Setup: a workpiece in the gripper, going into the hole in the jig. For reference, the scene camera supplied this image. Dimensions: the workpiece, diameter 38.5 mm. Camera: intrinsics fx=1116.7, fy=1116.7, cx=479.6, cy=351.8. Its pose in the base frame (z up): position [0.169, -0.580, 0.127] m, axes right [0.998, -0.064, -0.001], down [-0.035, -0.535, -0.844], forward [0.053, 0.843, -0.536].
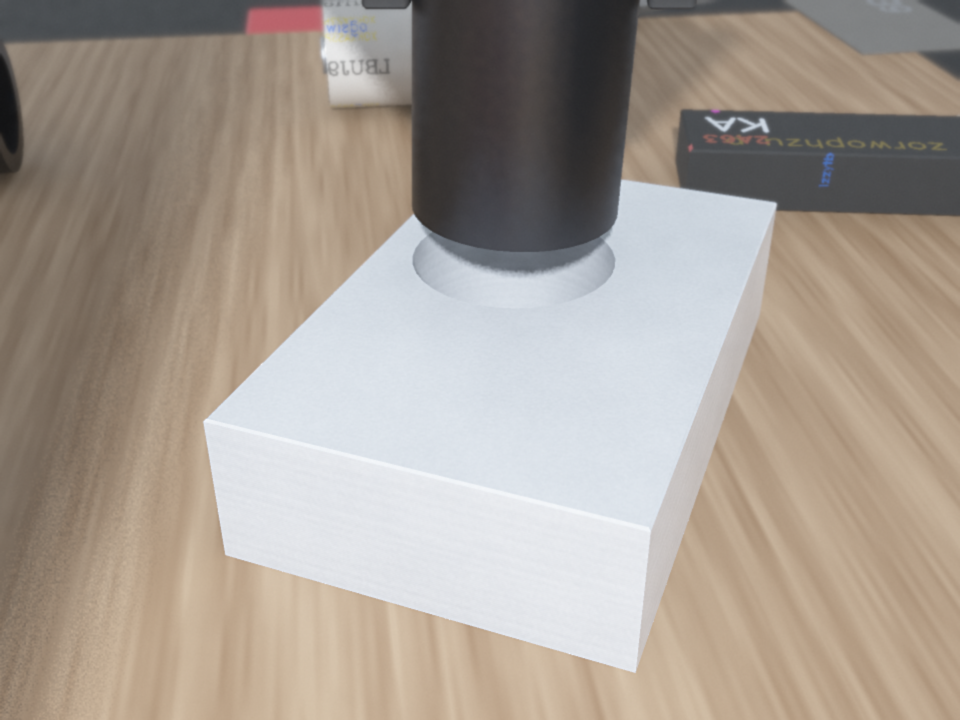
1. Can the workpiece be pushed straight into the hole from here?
Yes. It's lined up and straight, so guide it straight in.
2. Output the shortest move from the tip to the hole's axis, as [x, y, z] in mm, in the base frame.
[0.0, 0.2, 0.0]
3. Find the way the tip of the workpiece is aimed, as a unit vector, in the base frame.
[-0.03, -0.01, -1.00]
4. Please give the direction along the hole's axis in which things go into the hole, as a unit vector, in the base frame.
[0.00, 0.00, -1.00]
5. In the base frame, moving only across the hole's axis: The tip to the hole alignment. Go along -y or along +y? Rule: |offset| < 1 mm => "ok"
ok
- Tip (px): (514, 205)
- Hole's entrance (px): (513, 257)
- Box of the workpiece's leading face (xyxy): [411, 166, 616, 252]
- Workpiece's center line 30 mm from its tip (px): (522, 46)
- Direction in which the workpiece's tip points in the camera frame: [-0.03, 0.85, 0.53]
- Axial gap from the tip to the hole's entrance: 10.9 mm
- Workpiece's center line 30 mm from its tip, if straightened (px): (517, 46)
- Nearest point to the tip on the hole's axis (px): (514, 205)
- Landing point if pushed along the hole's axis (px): (513, 257)
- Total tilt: 2.0°
